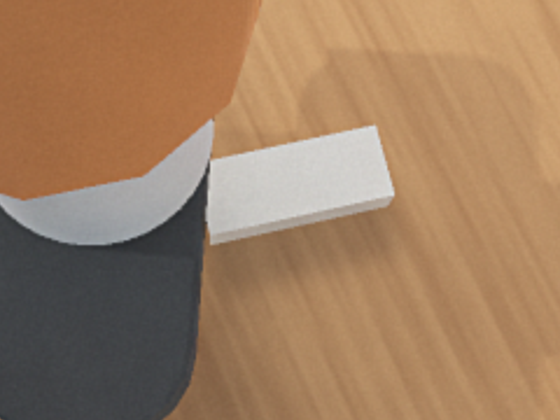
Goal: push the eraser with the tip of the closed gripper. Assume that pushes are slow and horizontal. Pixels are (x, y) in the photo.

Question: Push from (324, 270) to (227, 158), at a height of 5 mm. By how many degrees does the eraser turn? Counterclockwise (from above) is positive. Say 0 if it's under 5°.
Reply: -34
